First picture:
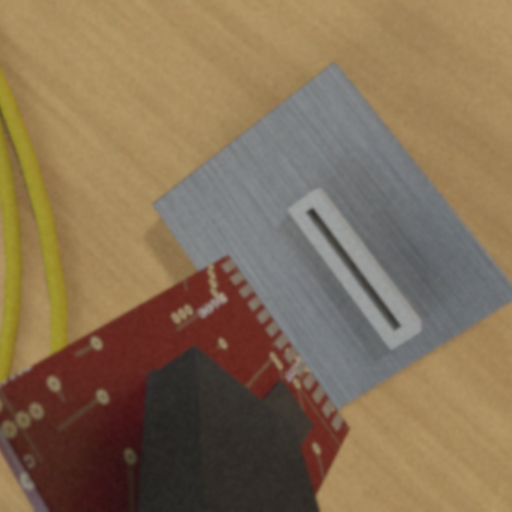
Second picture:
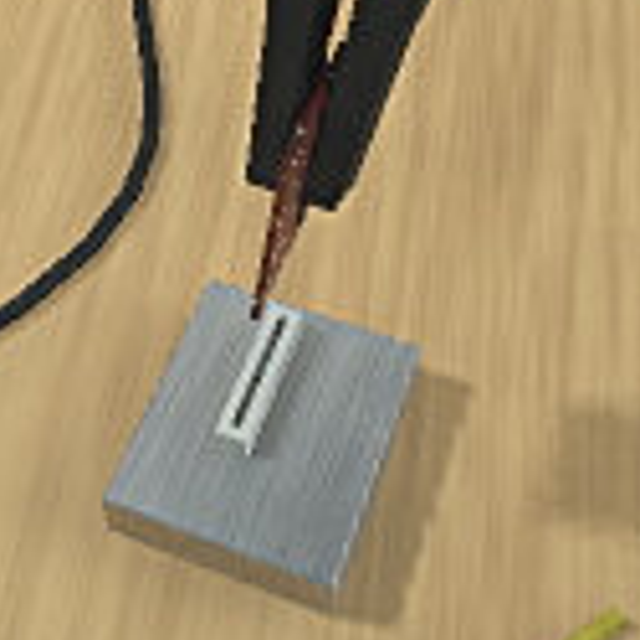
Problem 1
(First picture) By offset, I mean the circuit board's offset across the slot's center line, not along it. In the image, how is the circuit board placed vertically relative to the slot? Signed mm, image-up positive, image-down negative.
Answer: -3.3 mm

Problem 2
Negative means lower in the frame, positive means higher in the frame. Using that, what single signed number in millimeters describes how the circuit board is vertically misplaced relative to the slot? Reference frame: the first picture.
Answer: -3.3 mm

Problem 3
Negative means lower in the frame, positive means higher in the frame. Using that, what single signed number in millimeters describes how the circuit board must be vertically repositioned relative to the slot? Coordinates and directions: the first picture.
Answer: +3.3 mm

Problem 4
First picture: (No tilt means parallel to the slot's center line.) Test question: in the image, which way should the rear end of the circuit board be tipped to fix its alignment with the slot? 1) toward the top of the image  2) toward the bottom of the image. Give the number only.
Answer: 1

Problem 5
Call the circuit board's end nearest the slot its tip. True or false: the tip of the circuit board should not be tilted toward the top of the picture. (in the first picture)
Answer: True

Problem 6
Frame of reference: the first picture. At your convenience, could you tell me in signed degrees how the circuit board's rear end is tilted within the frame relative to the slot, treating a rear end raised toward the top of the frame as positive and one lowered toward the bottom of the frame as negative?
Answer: -4.9°

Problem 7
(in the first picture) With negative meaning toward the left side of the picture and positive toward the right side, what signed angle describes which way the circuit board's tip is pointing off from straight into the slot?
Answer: +6.9°

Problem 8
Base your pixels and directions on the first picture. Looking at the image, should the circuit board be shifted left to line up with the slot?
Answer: No

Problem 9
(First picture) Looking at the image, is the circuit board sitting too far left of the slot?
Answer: Yes
